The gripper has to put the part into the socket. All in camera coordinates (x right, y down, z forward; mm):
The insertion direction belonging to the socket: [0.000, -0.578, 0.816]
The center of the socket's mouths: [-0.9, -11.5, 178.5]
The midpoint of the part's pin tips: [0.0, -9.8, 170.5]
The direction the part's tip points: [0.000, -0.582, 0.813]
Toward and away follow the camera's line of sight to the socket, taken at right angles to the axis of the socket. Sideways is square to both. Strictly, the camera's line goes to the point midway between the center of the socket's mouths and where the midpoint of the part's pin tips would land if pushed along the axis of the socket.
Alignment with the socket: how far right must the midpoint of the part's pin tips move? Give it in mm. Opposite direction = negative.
-0.9
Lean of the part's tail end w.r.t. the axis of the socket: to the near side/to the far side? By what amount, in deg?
0°
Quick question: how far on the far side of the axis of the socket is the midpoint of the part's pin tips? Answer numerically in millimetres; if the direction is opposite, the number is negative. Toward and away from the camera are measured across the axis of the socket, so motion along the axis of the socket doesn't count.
-3.2
